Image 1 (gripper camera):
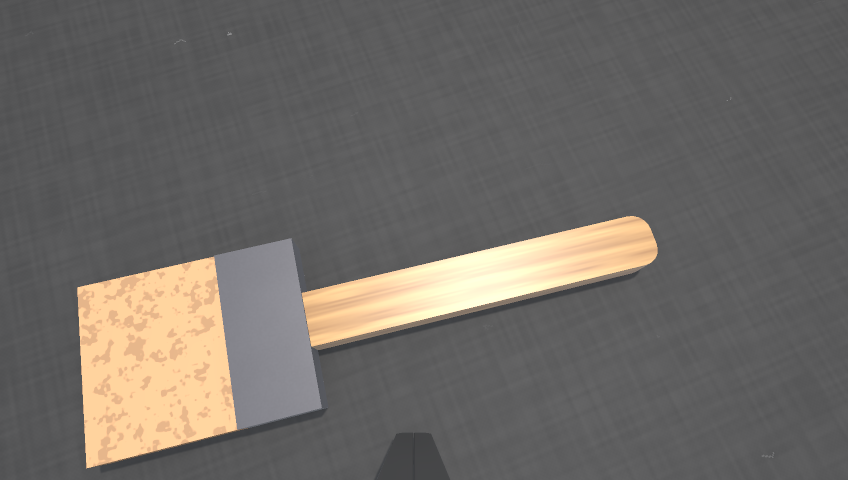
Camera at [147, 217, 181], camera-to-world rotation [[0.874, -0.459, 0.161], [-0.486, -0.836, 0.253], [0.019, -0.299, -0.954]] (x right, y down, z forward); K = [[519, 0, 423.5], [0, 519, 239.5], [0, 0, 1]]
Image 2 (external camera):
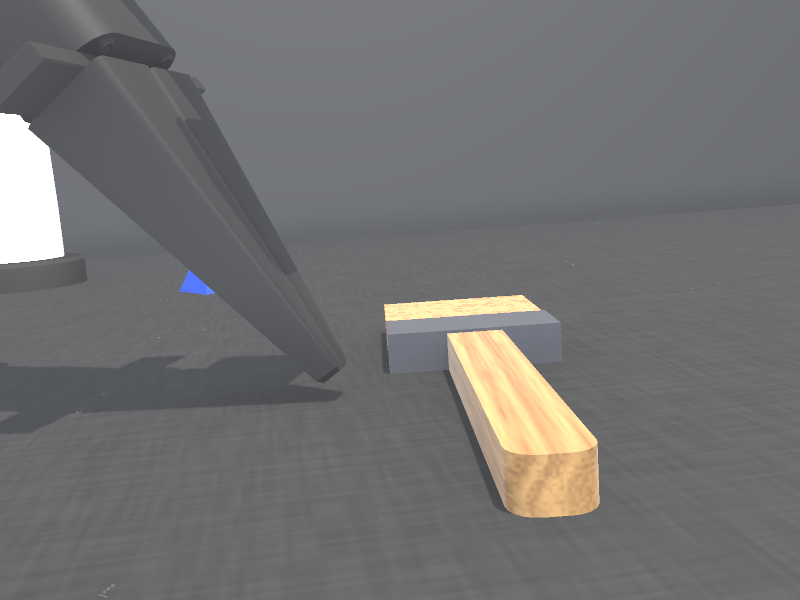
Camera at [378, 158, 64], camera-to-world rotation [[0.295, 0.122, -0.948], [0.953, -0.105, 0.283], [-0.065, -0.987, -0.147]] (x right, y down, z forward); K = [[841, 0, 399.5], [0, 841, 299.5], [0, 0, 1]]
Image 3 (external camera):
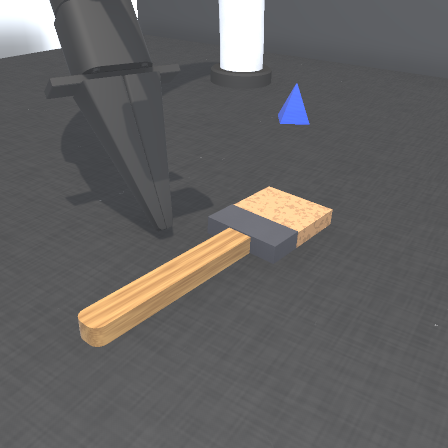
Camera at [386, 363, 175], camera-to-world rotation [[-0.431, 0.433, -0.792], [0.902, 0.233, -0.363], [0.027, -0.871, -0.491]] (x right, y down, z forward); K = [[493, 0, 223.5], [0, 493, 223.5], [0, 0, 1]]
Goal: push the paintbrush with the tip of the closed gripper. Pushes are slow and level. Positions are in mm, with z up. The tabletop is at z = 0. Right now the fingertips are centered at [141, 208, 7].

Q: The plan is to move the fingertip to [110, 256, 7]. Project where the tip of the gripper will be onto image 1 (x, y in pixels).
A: [257, 351]

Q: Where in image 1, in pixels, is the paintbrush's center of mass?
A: [312, 321]

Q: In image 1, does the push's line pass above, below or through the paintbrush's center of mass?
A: Below it

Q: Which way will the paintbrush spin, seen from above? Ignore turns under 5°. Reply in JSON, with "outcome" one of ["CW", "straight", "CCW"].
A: {"outcome": "CW"}
